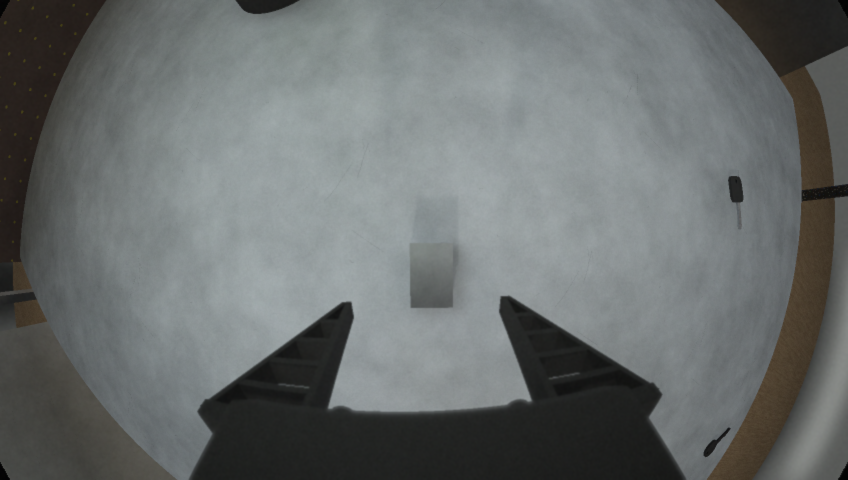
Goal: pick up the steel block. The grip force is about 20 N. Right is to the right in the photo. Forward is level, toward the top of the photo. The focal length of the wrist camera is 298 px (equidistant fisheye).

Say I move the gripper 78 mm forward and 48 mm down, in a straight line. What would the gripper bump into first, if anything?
The table

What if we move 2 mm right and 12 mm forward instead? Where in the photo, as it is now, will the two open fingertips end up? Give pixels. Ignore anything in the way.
(356, 283) and (504, 277)

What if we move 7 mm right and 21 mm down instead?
(375, 300) and (501, 295)

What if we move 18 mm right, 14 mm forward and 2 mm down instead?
(394, 278) and (537, 271)
